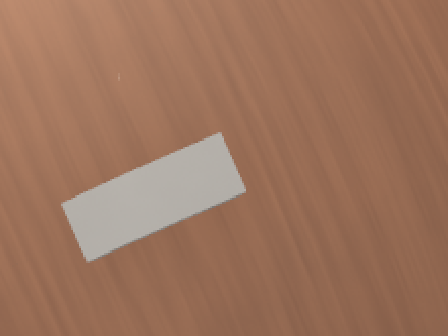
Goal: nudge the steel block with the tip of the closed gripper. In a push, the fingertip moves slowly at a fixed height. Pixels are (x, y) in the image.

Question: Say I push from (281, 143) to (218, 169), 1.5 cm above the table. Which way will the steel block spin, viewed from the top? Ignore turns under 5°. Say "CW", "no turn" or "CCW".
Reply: no turn
